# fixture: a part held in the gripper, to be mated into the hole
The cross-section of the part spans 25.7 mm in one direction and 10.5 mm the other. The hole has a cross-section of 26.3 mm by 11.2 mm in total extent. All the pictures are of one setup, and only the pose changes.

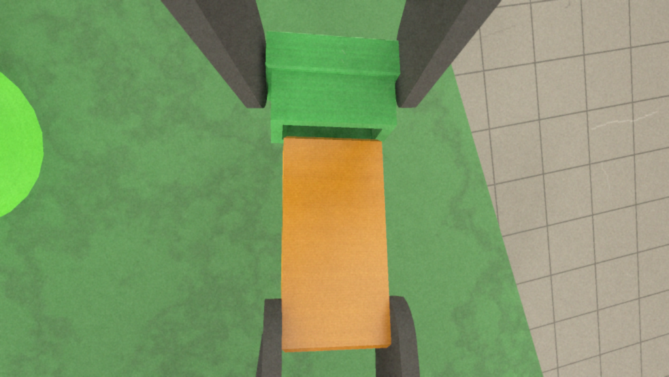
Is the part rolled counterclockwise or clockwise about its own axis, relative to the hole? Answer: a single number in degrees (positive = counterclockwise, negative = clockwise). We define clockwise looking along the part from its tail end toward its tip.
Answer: 0
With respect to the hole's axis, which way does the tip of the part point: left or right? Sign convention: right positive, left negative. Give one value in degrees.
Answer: 0
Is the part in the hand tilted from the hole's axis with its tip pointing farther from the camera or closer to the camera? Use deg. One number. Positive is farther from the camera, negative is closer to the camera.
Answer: 0
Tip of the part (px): (330, 143)
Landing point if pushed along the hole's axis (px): (330, 134)

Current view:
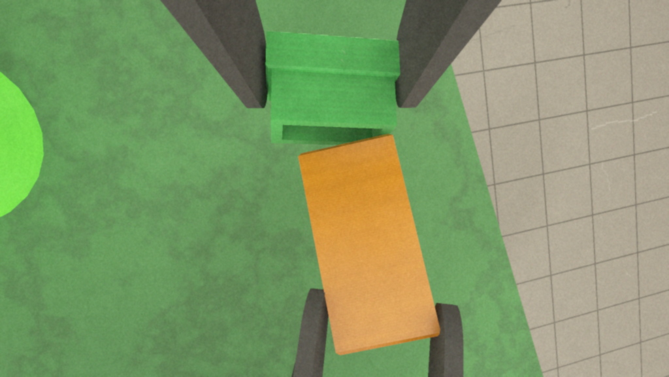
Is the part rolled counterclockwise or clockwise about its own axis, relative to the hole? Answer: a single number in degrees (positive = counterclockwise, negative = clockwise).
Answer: 14
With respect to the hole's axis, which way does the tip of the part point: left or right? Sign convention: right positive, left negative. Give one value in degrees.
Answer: -10
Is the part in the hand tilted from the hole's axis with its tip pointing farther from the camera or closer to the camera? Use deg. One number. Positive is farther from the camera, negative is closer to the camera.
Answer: -2
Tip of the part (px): (345, 148)
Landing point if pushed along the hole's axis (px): (345, 137)

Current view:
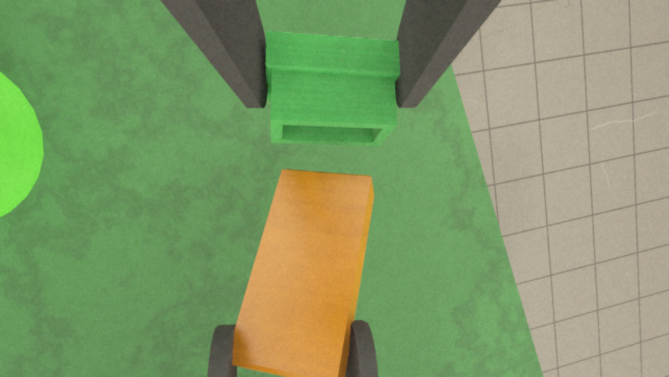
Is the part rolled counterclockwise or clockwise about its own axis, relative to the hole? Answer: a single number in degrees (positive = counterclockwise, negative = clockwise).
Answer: 19
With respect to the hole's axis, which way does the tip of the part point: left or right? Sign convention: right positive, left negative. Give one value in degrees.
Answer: 12
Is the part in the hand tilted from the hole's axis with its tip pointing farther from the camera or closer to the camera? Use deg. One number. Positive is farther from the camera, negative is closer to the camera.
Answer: 15
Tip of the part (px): (329, 180)
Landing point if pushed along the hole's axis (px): (328, 144)

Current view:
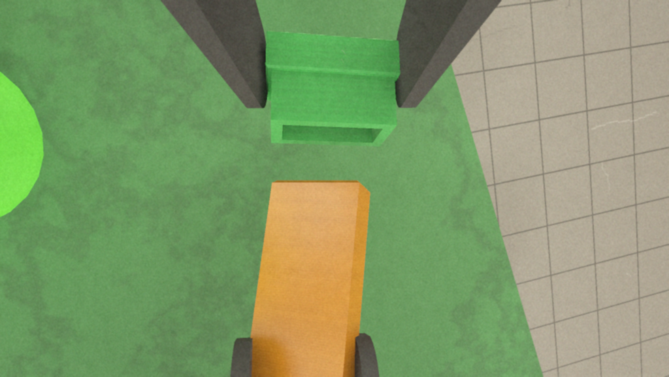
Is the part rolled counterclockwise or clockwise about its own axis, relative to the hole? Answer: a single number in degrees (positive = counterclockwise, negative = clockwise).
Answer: 29
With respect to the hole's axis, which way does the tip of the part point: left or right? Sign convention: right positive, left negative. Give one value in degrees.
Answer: 7
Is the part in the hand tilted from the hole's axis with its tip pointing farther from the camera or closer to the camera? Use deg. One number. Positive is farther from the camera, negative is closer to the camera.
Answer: 1
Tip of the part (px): (321, 184)
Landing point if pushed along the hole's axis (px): (321, 141)
